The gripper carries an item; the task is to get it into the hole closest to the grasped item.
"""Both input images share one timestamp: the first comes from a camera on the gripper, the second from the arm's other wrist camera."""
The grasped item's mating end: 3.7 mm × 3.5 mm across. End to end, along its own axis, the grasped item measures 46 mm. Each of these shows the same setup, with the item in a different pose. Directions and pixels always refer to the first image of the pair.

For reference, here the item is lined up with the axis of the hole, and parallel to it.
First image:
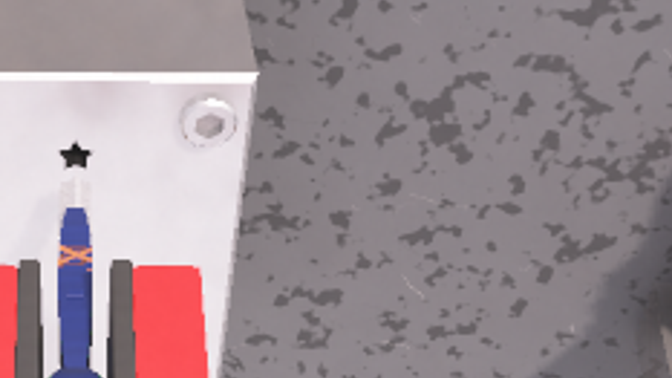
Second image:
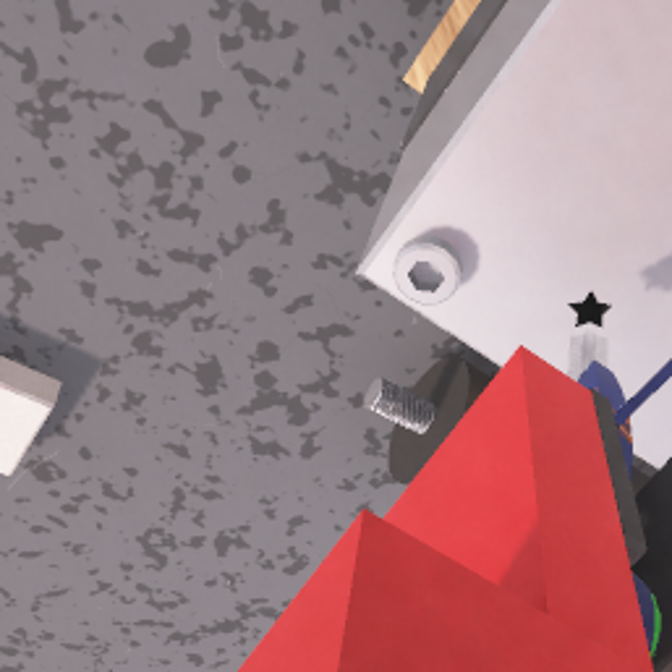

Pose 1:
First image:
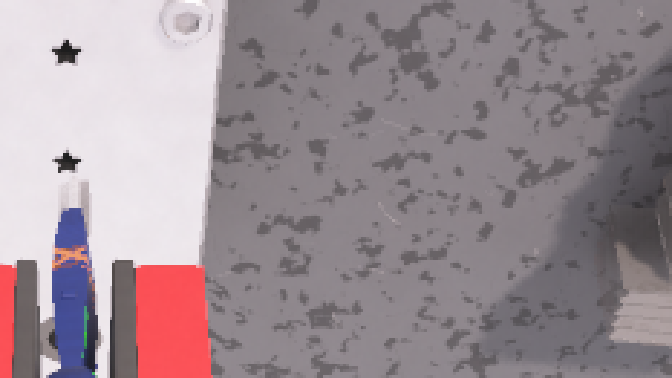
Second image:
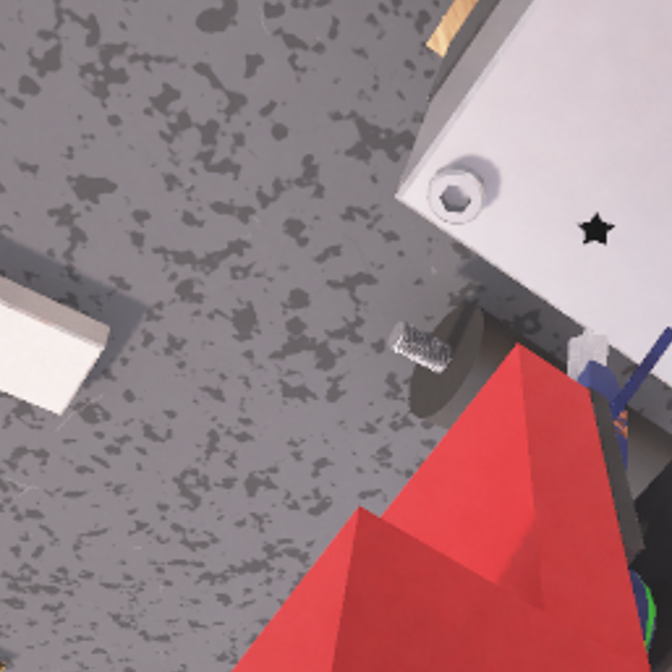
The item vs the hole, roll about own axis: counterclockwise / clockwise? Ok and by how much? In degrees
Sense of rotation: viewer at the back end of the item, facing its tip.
counterclockwise, 9°
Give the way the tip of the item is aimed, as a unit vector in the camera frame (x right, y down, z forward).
[-0.01, -0.69, 0.73]

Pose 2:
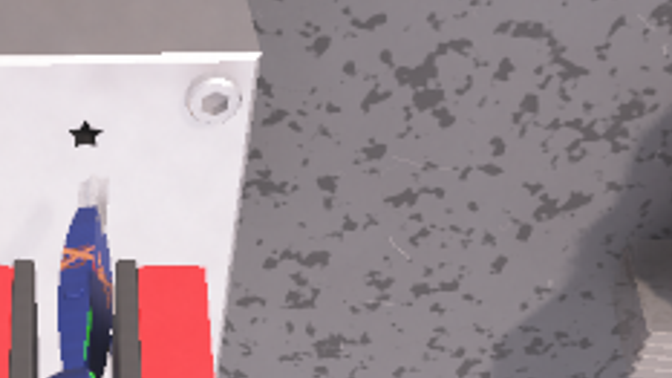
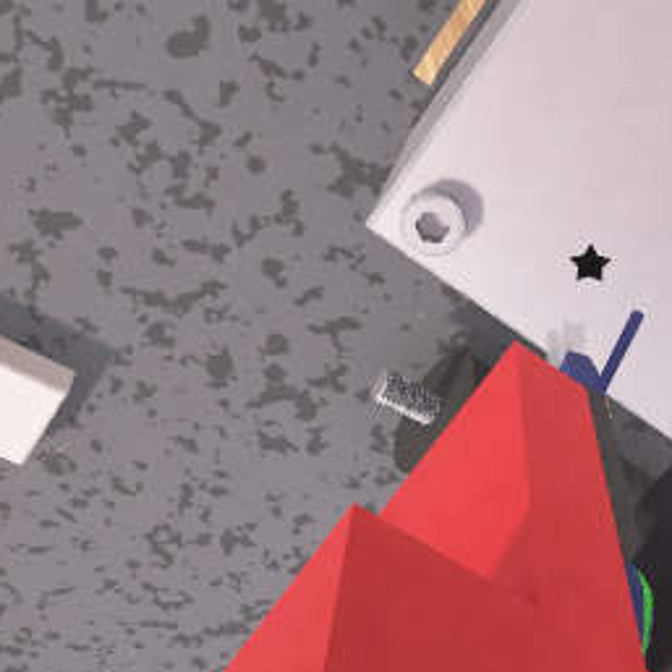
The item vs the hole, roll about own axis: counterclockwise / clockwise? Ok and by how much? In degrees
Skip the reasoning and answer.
counterclockwise, 17°
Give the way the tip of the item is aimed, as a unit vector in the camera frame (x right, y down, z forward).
[0.05, -0.70, 0.72]

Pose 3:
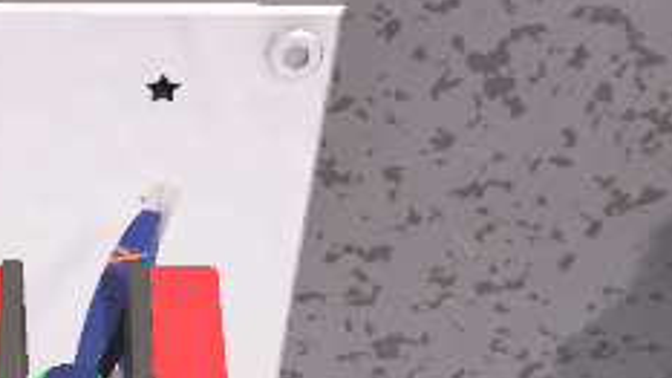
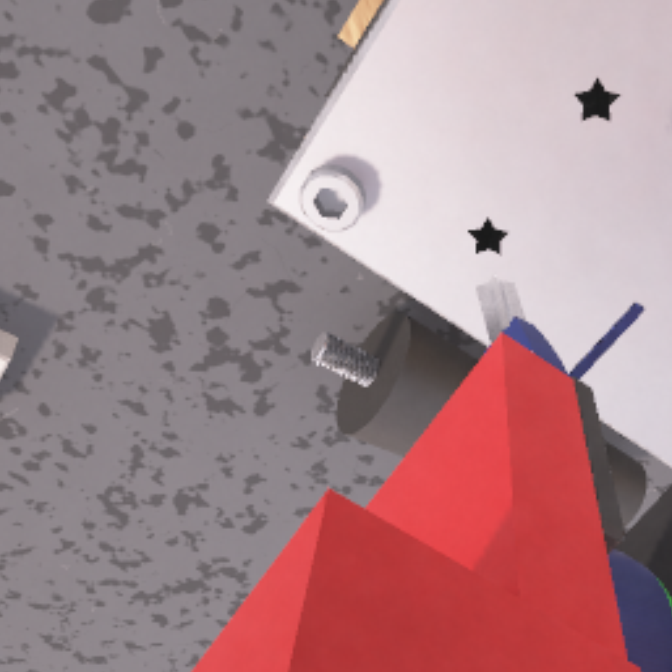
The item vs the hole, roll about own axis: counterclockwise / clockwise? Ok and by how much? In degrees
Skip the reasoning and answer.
0°
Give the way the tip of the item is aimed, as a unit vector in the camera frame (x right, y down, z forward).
[0.31, -0.66, 0.68]
